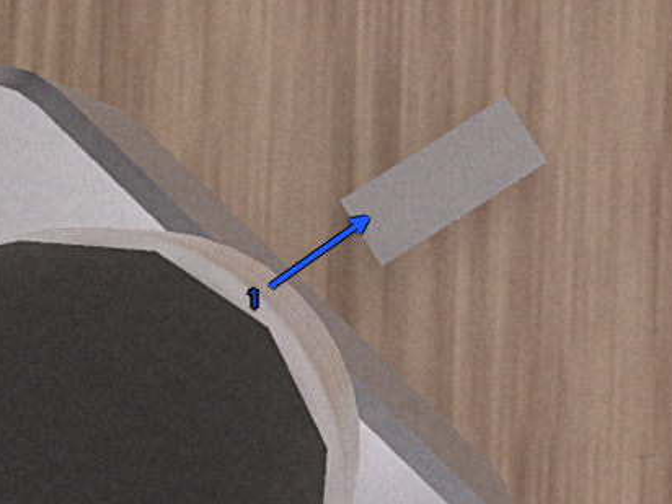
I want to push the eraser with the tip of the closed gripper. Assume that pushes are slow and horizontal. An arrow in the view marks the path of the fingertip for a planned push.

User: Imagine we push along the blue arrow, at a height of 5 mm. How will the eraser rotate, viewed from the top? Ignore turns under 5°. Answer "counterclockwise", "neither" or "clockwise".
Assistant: neither
